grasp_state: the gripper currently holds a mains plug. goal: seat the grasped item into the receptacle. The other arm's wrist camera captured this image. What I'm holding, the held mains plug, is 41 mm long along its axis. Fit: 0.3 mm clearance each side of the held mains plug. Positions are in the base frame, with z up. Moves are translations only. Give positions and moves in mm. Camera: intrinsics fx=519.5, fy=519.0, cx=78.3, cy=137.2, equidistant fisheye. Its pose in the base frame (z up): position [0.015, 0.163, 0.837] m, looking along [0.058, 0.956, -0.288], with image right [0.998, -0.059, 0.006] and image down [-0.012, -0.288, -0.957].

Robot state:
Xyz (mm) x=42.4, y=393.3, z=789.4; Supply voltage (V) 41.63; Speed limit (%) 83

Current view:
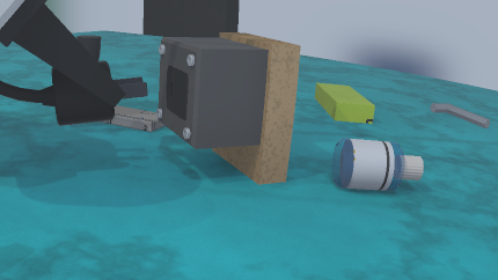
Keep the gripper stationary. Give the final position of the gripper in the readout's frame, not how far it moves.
x=42.4, y=393.3, z=789.4
